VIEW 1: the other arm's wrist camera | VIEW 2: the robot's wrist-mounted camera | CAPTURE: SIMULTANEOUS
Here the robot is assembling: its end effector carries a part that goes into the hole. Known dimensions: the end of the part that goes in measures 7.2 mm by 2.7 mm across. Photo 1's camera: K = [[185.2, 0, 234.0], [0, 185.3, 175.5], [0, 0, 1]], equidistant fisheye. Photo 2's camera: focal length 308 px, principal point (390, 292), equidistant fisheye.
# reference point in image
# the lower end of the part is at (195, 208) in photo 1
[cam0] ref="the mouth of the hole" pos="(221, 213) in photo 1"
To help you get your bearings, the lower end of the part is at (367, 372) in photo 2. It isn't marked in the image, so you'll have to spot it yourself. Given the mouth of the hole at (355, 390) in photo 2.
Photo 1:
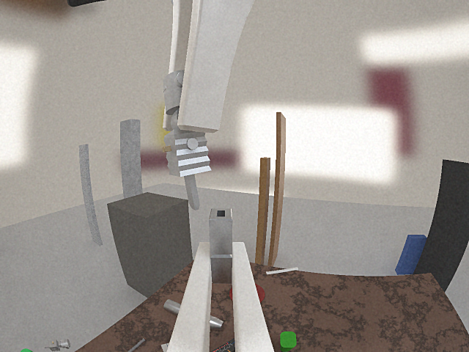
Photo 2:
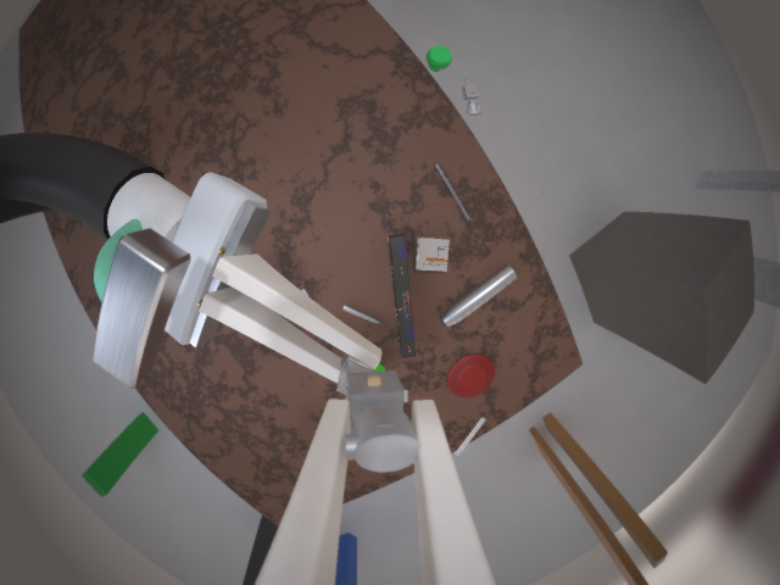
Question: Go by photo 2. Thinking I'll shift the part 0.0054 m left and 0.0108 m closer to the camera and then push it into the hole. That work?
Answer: Not yet. That move goes the wrong way. Swing the part's tail end 4.5 degrees left and 7.1 degrees farther from the camera, pivoting on its tip. Turn it 31.4 degrees clockwise, as seen from its tail end. Shift the part 0.0054 m left and 0.0108 m farther from the camera. Then guide it straight in.
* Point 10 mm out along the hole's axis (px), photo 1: (220, 192)
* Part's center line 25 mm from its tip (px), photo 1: (185, 155)
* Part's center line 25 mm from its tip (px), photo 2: (373, 396)
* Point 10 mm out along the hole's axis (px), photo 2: (354, 401)
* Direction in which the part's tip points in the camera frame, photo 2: [-0.16, -0.11, 0.98]
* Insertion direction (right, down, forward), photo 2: [-0.07, -0.23, 0.97]
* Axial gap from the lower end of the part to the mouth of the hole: 0.0022 m
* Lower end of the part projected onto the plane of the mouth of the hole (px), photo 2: (367, 370)
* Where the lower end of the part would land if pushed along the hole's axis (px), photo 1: (195, 213)
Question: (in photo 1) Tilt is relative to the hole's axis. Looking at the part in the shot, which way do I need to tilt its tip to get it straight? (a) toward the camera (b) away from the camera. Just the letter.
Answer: b
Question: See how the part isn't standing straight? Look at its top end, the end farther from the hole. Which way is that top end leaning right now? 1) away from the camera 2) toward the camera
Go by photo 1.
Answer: 1
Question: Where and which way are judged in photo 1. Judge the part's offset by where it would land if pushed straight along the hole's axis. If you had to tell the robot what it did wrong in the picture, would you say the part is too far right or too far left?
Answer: I'd say it's too far left.
